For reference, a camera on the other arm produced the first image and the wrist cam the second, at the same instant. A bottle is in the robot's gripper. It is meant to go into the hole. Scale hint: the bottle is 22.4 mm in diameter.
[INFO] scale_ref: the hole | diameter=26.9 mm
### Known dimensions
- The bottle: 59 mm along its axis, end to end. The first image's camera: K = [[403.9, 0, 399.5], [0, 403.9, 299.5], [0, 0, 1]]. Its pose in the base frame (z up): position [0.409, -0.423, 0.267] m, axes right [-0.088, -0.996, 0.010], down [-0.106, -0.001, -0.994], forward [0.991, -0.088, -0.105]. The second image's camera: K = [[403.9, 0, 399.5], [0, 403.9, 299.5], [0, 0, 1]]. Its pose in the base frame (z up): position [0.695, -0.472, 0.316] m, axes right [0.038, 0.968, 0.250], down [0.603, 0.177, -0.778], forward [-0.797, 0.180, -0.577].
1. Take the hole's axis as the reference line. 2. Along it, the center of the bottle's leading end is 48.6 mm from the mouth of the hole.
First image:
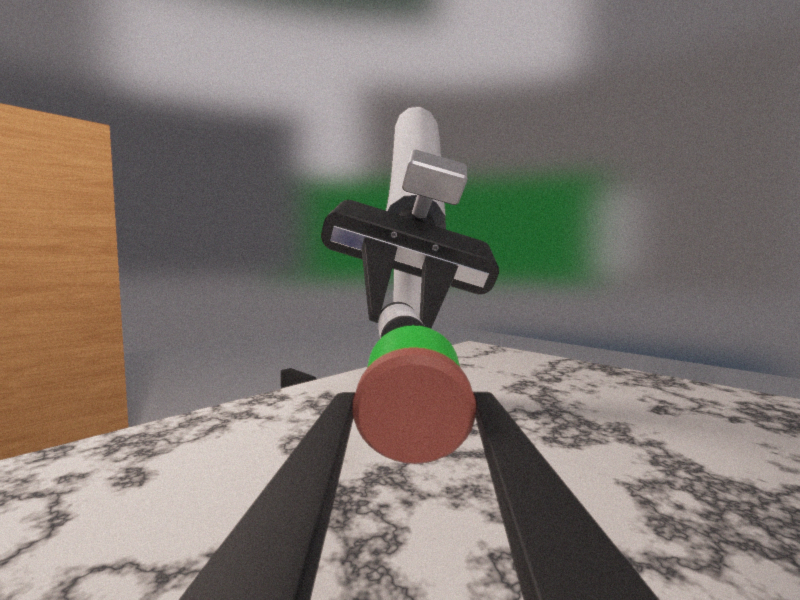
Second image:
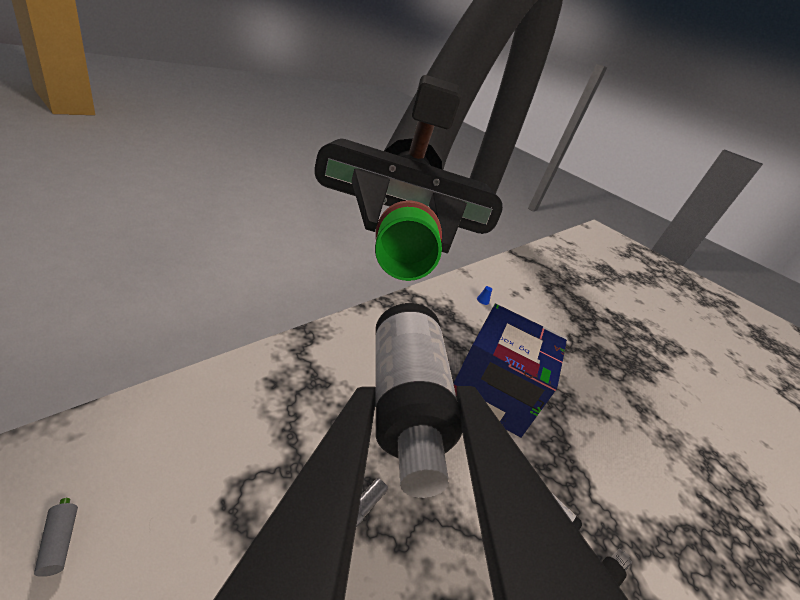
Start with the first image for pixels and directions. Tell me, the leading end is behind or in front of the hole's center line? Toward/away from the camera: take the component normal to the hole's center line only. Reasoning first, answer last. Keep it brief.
The first image: leading end at (405, 342), hole at (413, 368)
The second image: leading end at (407, 326), hole at (408, 250)
Let g be the gap along the axis, d the offset away from the first image's camera, and s the offset to the right in the first image
s ≈ -3.1 mm
In the first image it looks 11.3 mm out along the axis: 0.43 g - 0.9 d - 0.02 s = 11.3
In the second image it looks 26.3 mm out along the axis: 0.32 g + 0.92 d - 0.23 s = 26.3
Solving: g = 48.8 mm, d = 10.8 mm
Answer: Behind
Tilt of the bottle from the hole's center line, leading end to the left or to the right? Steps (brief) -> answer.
Leading end at (405, 342)
50 mm back along its center line: (397, 319)
If it were straight, that would be at (406, 309)
The difference has a component of 9.7 px to the left
At about 1.75 px/mm, that's 9.7 / 1.75 = 5.5 mm
Its tail end leans asin(5.5 / 50) = 6° that way, so its leading end points to the right
Answer: Right
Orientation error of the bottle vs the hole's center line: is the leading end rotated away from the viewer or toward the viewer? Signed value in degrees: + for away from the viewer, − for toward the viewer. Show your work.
Leading end at (405, 342)
50 mm back along its center line: (397, 319)
If it were straight, that would be at (406, 309)
The difference has a component of 9.6 px away from the viewer
At about 1.66 px/mm, that's 9.6 / 1.66 = 5.8 mm
Its tail end leans asin(5.8 / 50) = 7° that way, so its leading end points toward the viewer
Answer: -7
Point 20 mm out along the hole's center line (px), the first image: (413, 344)
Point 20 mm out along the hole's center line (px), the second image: (407, 266)
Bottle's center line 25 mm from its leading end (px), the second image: (413, 377)
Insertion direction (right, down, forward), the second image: [0.03, -0.43, 0.90]
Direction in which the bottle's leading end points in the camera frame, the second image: [-0.05, -0.56, 0.83]
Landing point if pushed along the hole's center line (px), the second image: (408, 273)
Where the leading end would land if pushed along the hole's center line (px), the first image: (403, 397)
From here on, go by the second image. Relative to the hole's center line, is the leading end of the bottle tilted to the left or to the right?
Left
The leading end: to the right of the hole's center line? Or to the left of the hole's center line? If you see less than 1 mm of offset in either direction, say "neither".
neither
